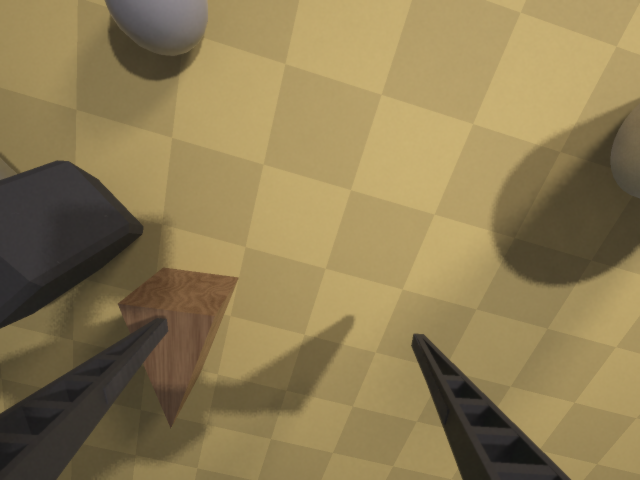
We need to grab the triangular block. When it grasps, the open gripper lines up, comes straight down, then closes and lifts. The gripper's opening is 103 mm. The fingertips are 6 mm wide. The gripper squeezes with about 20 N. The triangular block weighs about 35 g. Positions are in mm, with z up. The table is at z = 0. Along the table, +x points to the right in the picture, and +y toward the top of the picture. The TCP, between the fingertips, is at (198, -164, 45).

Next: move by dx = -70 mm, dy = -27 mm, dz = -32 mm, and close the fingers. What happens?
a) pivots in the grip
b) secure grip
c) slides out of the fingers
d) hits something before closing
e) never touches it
b
